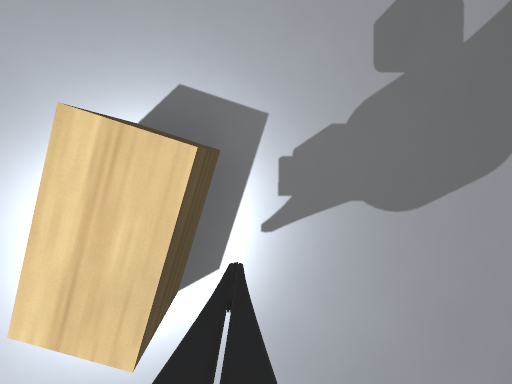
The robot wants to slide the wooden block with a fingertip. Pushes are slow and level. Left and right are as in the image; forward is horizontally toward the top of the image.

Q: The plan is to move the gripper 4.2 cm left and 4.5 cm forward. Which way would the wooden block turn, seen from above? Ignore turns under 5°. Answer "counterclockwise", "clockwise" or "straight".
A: counterclockwise

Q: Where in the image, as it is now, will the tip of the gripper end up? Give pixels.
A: (153, 183)

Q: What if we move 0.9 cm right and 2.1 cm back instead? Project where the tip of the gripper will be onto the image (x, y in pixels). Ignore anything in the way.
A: (253, 303)

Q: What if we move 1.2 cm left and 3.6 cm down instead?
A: (222, 245)
